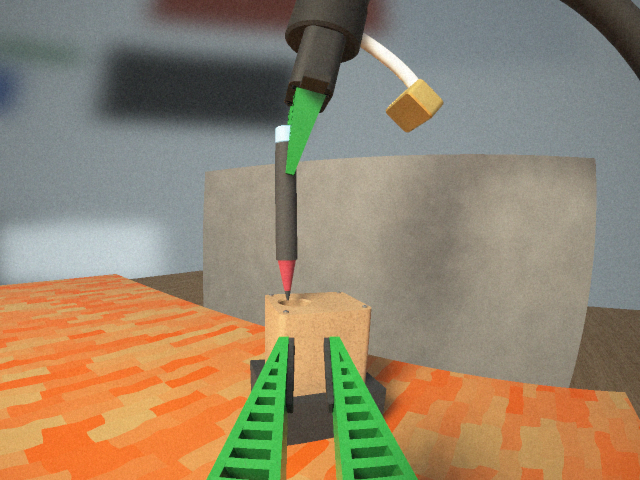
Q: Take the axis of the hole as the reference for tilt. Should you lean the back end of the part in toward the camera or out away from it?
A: toward
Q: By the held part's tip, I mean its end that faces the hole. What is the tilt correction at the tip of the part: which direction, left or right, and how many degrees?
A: Left, 3°
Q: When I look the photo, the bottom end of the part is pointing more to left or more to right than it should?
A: right
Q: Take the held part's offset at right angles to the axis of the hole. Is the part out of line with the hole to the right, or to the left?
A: left
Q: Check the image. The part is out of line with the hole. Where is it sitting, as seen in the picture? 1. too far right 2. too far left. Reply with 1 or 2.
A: 2
